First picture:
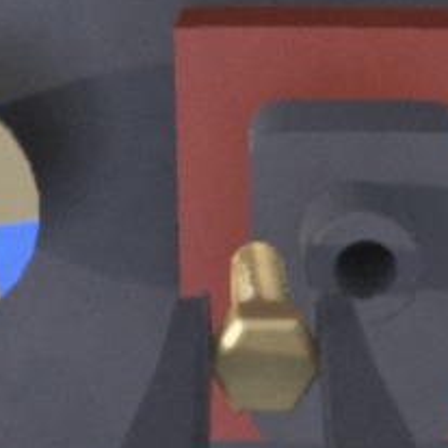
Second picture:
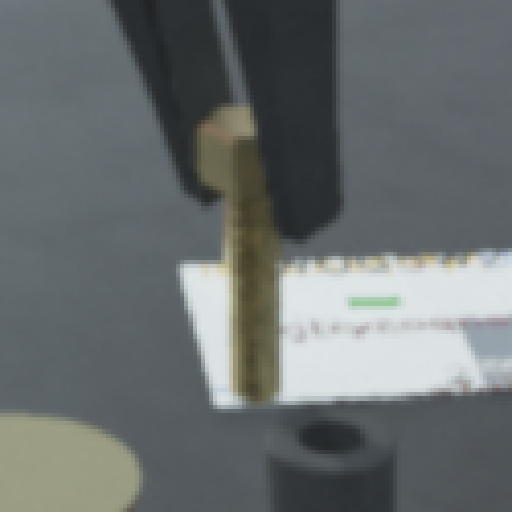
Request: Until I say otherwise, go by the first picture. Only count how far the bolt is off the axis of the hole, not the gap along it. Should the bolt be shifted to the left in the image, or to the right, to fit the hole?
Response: It should be shifted to the right.

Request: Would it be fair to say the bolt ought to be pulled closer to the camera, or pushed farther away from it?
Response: pushed
